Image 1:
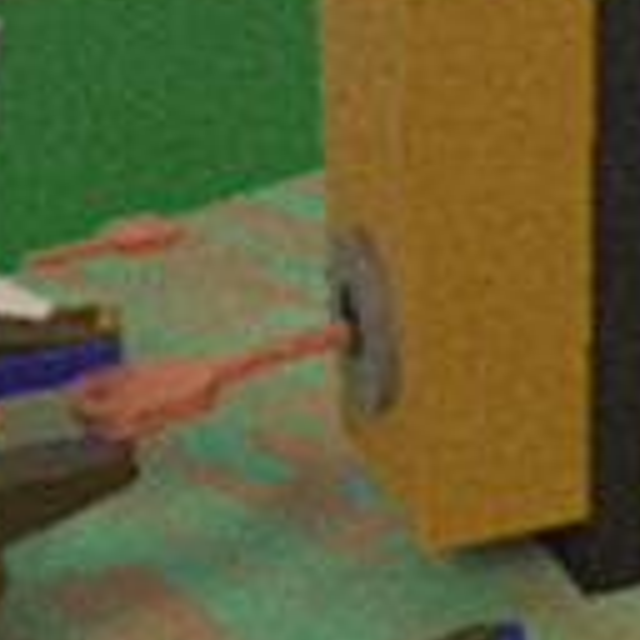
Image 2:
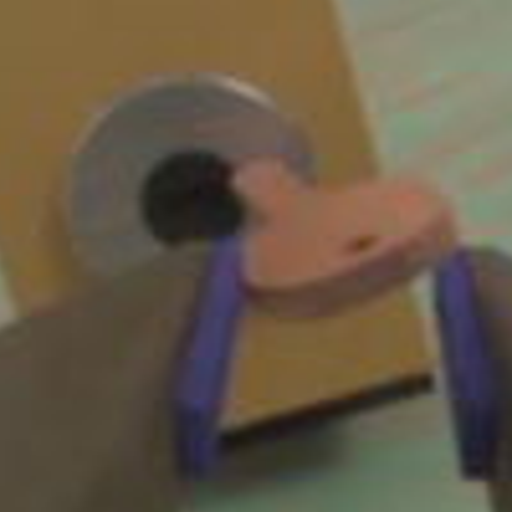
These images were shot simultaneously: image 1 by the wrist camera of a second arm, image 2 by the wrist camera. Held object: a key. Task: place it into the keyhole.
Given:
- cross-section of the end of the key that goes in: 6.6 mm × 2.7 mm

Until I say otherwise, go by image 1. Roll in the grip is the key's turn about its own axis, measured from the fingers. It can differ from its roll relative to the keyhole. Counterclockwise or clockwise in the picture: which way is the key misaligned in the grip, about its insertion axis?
counterclockwise
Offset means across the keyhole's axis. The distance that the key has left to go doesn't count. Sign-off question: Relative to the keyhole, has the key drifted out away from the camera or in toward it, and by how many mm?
In toward the camera, 8 mm
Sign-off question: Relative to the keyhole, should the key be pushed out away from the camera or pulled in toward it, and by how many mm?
Out away from the camera, 8 mm
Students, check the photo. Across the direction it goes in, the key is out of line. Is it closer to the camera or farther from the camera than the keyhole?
Closer
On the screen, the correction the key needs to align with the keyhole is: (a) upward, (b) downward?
(a) upward
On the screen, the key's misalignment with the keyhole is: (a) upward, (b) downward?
(b) downward
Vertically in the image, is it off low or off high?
Low
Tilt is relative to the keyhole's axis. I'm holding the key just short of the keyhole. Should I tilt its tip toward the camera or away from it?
Toward the camera.
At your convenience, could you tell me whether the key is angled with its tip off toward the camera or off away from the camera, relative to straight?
Away
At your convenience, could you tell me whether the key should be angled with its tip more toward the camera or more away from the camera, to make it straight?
Toward
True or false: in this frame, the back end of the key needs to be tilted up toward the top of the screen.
True
